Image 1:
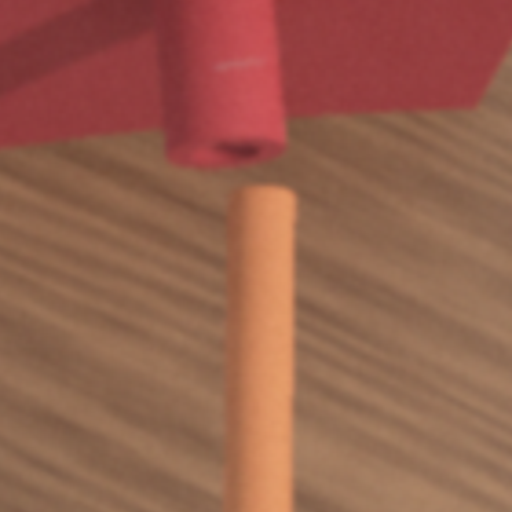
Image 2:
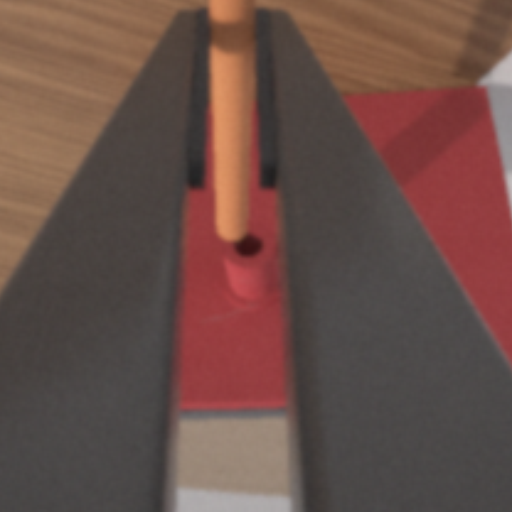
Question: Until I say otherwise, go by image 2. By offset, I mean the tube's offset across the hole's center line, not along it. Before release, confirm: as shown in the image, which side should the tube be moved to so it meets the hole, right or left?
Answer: Right
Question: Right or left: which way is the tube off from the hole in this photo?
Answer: It's off to the left.
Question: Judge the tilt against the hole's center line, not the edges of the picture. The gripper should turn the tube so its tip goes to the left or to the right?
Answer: So the tip goes to the right.
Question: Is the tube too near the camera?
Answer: No
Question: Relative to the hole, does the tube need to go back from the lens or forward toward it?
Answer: Forward toward the lens, 2.7 mm.
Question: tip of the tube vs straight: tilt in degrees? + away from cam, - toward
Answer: +4°
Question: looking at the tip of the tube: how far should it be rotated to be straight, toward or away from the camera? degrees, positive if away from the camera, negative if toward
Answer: -4°
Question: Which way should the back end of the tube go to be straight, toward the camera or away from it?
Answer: Away from the camera, by 4°.
